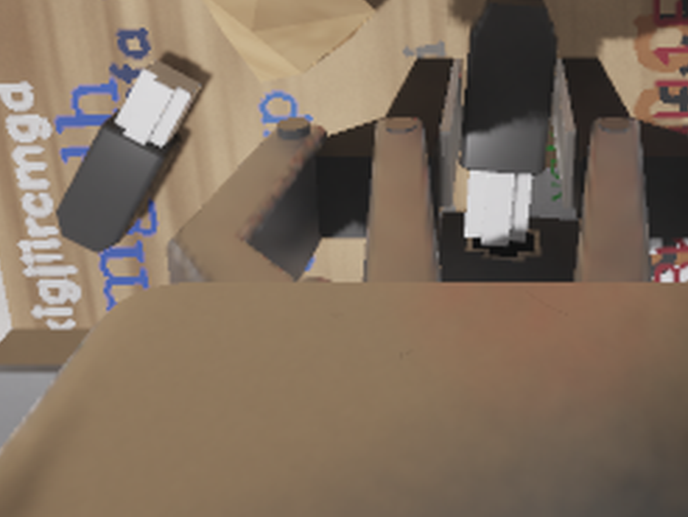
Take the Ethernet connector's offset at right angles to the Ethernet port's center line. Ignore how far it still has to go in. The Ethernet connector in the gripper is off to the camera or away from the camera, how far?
To the camera, 1.7 mm.
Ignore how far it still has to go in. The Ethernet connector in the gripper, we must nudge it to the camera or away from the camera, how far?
Away from the camera, 1.7 mm.
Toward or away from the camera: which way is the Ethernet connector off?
Toward the camera
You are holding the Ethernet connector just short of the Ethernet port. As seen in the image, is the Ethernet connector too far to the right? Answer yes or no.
No
